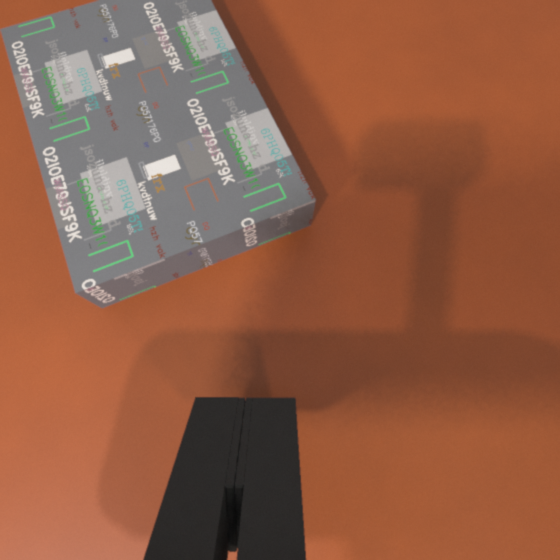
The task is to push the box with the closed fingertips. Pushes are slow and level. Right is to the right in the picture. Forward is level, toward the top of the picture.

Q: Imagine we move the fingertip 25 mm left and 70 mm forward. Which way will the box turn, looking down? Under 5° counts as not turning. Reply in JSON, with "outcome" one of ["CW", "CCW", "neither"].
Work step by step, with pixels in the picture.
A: The push goes from [246, 425] to [182, 223].
In the picture, it goes mostly up.
The center of mass is at [153, 125]. Projected to the push's height, it's at [148, 115].
The push's line passes through the center of mass.
Pushing up, through the center of mass, slides it with almost no turn.
Answer: {"outcome": "neither"}
